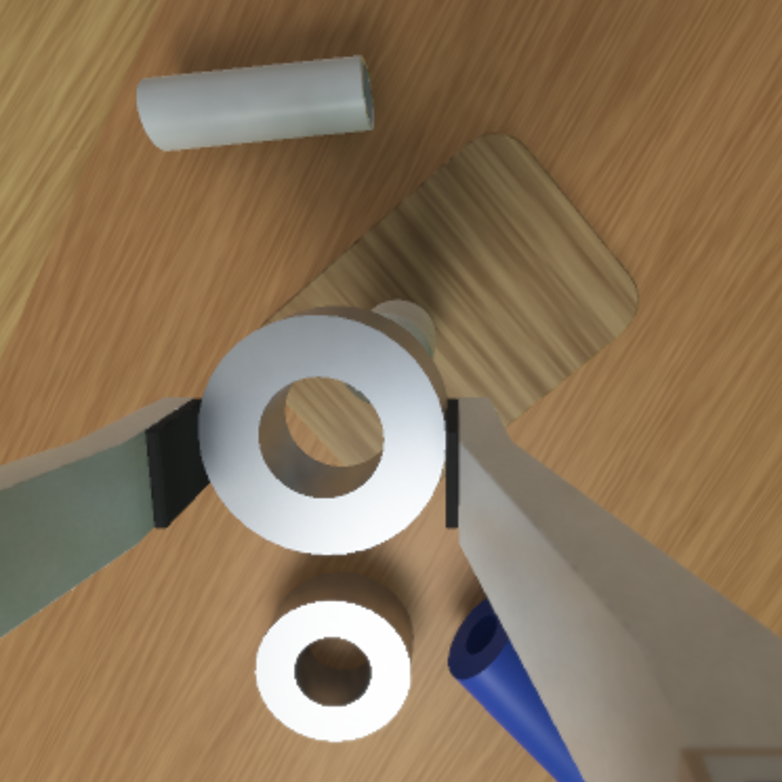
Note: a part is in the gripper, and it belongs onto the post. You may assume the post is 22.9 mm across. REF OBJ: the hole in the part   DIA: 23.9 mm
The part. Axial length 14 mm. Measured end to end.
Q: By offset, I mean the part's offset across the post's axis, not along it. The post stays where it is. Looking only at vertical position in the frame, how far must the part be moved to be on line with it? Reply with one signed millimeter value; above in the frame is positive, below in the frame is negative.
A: +8.4 mm
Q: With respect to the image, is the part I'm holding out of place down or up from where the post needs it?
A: down
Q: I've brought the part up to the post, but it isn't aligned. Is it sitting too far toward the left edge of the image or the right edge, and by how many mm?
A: The left edge, 8.0 mm
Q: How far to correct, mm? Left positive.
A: -8.0 mm
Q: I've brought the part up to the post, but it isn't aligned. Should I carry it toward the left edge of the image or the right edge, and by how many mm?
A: The right edge, 8.0 mm
